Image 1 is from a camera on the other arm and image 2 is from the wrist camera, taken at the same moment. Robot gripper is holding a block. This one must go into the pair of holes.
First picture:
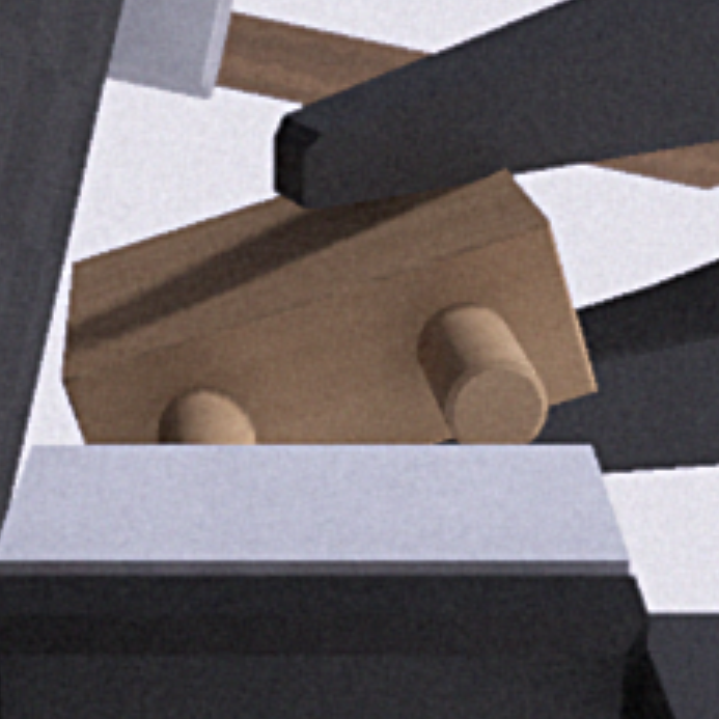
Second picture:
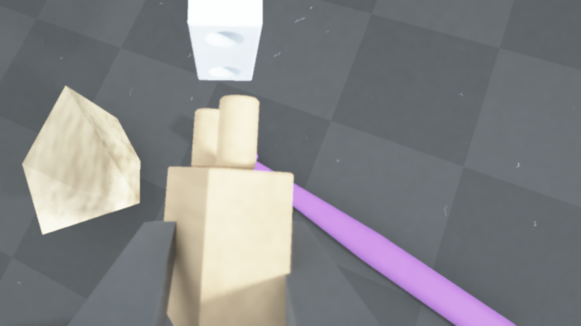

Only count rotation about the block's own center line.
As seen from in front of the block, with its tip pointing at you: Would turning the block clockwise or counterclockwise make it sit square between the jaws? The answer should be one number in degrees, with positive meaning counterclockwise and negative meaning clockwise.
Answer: -17
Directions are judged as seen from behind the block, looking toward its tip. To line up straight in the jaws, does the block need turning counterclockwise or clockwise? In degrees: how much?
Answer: counterclockwise, 17 deg
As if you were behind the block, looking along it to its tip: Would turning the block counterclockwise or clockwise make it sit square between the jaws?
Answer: counterclockwise
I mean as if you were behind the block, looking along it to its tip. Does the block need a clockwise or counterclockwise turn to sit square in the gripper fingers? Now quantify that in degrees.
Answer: counterclockwise, 17 deg
